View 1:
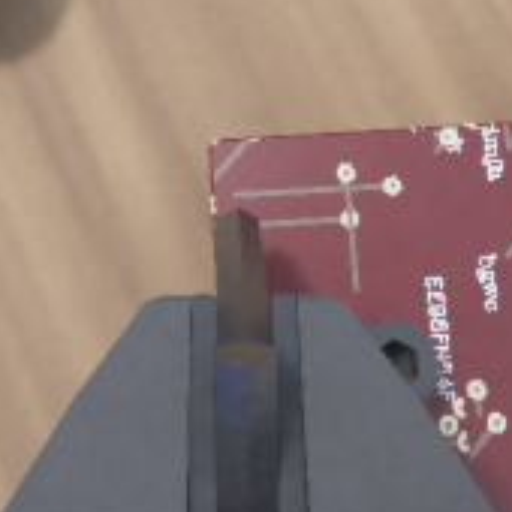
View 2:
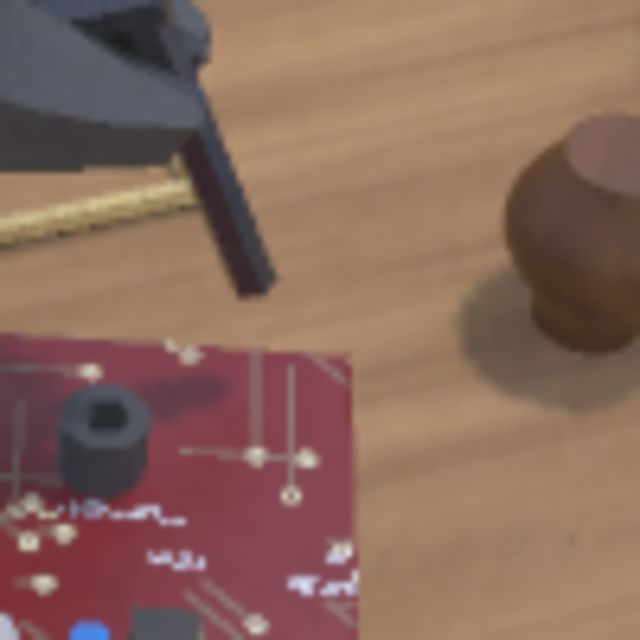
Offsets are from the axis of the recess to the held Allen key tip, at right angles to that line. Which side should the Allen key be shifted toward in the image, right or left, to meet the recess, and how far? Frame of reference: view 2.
Left, 11.7 mm
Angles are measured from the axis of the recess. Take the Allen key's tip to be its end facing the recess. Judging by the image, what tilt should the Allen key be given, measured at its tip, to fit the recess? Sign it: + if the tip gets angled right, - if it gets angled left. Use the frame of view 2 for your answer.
-22°
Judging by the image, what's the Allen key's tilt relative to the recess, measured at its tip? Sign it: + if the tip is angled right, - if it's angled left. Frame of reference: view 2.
22°
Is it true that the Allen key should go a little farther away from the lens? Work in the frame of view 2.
No
